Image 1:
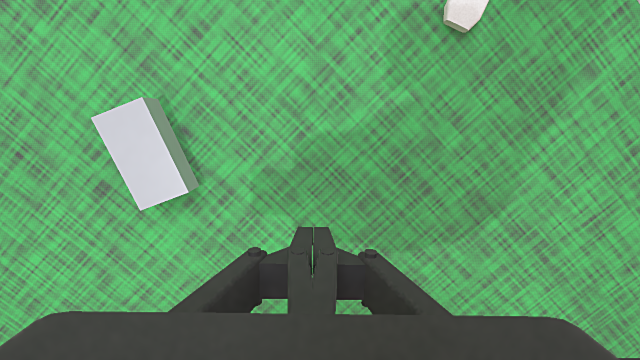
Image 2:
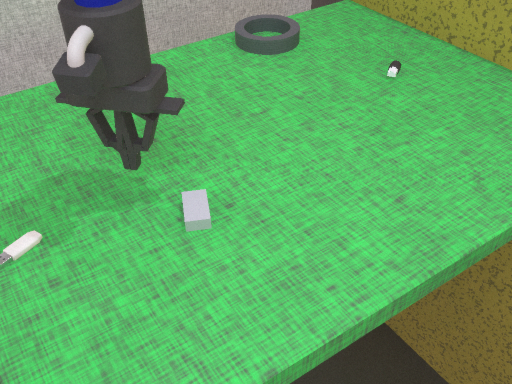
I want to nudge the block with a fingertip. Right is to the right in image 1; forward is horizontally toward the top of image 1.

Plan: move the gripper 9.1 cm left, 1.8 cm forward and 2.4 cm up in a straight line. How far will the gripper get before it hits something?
All the way
